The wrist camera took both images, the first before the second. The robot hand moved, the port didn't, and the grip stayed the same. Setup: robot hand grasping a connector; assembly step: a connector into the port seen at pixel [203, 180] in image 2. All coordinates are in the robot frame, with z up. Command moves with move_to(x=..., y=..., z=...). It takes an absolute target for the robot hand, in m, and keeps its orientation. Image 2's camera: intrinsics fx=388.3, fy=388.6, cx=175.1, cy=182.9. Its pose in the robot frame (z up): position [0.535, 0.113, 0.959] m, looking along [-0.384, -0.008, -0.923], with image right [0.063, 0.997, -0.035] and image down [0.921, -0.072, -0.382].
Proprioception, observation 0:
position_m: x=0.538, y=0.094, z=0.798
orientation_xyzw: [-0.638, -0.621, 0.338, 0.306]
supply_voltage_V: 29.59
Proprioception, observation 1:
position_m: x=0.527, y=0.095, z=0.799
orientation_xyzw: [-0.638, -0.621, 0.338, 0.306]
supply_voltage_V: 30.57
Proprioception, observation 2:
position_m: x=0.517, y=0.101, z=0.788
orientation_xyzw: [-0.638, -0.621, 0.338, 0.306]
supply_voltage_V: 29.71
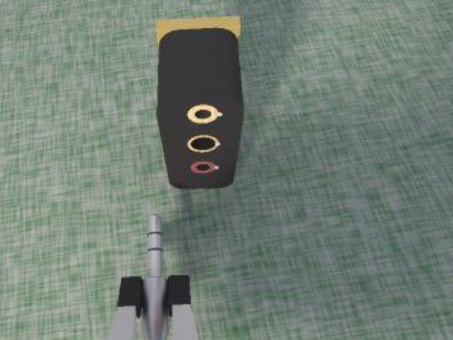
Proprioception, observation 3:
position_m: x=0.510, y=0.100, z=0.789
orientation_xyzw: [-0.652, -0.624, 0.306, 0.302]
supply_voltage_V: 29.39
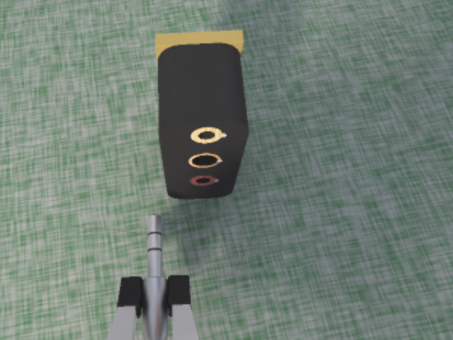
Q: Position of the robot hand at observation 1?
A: x=0.527, y=0.095, z=0.799
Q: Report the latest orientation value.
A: [-0.652, -0.624, 0.306, 0.302]
